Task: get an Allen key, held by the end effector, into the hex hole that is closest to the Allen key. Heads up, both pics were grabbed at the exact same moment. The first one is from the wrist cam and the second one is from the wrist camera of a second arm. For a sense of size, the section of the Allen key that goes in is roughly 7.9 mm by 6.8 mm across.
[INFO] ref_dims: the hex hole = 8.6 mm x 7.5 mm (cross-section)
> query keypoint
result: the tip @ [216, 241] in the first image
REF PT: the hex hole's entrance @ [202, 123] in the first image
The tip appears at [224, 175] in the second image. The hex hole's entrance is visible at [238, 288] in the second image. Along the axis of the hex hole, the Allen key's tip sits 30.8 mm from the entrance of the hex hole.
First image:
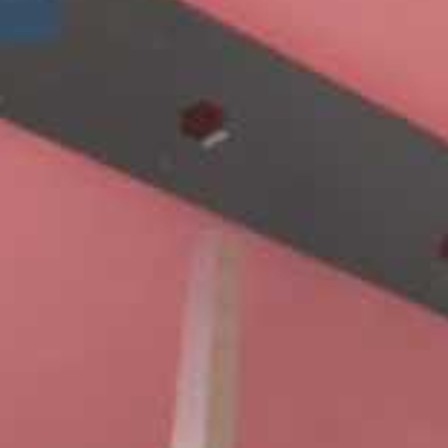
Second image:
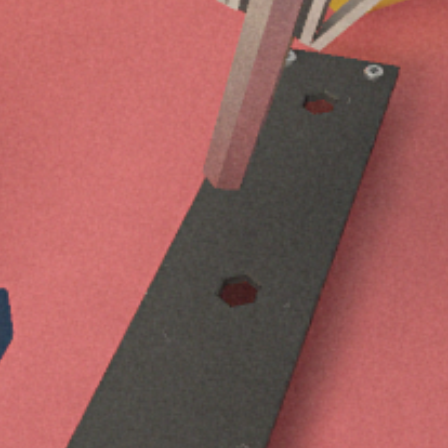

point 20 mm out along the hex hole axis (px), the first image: [211, 193]
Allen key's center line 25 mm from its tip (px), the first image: [203, 429]
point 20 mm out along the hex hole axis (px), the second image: [229, 219]
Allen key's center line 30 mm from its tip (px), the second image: [267, 35]
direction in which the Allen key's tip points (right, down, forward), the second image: [-0.30, 0.53, 0.80]
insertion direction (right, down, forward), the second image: [0.00, 0.60, 0.80]
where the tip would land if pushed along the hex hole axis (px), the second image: [238, 288]
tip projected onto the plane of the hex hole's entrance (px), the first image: [202, 123]
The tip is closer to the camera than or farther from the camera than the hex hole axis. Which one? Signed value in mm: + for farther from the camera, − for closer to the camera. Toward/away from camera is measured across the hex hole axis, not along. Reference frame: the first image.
0
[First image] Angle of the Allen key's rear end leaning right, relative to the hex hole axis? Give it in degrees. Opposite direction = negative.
-9.5
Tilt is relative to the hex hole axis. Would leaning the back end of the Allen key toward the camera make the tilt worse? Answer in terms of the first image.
No
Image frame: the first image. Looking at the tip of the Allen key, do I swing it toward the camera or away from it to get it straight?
Away
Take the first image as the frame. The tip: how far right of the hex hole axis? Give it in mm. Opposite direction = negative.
0
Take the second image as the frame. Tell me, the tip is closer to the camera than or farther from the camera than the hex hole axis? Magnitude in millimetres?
0 mm
